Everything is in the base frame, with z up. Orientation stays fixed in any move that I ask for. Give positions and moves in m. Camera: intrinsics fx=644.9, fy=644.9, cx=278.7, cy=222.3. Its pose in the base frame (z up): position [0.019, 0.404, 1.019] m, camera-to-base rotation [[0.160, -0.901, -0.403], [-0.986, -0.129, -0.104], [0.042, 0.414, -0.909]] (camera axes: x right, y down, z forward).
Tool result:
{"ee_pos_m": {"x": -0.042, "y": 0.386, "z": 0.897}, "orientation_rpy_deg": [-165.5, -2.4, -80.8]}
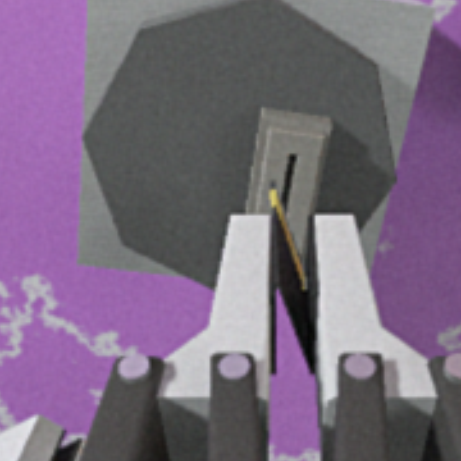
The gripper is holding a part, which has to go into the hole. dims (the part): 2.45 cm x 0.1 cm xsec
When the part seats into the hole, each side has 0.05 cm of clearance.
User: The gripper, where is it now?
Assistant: {"x": -0.042, "y": 0.386, "z": 0.897}
